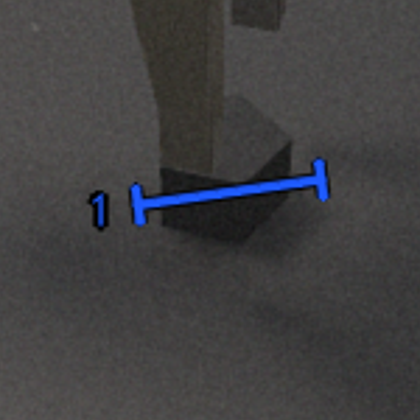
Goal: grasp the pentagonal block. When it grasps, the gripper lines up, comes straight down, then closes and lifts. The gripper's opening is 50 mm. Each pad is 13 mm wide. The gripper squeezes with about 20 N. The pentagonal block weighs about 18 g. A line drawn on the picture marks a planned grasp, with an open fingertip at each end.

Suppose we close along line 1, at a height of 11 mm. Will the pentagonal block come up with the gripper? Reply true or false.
true
